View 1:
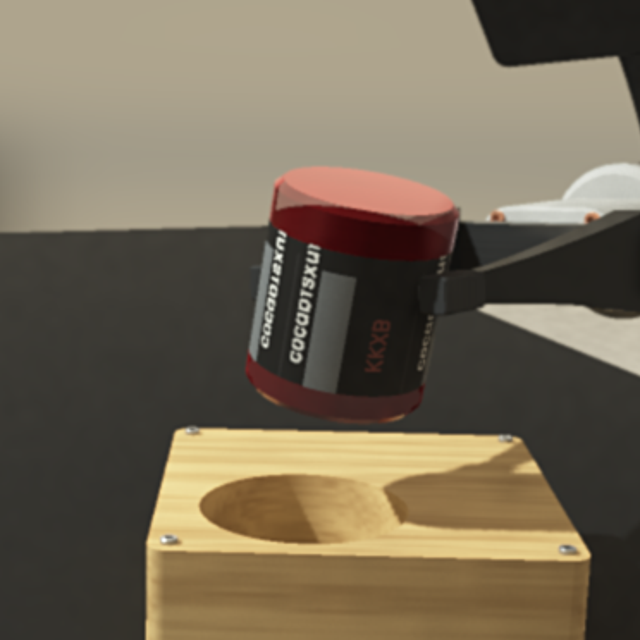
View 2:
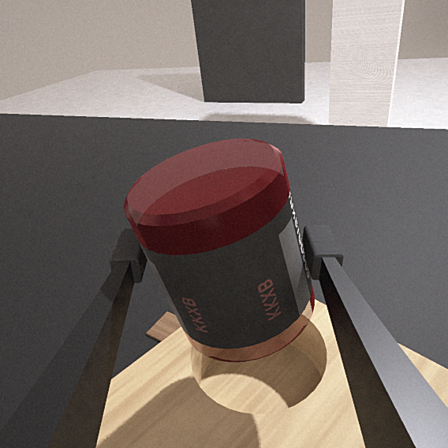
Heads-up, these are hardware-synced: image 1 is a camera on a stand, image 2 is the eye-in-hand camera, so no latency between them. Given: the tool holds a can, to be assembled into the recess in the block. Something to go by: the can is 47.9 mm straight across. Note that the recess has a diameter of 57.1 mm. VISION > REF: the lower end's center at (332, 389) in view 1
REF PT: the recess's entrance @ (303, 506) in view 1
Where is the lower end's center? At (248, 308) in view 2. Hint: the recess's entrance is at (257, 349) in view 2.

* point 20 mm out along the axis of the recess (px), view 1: (305, 436)
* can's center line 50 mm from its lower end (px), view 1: (364, 211)
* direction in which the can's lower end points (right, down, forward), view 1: [-0.15, 0.93, 0.34]
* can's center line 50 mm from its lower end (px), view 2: (205, 189)
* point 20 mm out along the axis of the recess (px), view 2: (254, 315)
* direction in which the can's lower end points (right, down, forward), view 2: [0.29, 0.82, 0.50]
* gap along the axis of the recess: 31.9 mm
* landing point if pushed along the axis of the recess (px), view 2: (254, 365)
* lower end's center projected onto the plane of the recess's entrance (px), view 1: (328, 501)
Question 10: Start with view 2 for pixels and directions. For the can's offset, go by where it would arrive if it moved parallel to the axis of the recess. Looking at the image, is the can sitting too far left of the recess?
Yes
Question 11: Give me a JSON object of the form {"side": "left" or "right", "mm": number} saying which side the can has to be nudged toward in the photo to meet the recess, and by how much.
{"side": "right", "mm": 1.9}
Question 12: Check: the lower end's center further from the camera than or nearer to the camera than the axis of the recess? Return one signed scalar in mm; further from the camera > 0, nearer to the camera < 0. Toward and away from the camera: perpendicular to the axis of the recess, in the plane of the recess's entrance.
-8.2
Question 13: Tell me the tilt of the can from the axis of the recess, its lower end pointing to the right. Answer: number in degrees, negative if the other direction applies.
10
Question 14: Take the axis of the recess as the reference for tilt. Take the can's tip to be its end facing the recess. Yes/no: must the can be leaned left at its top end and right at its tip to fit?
no
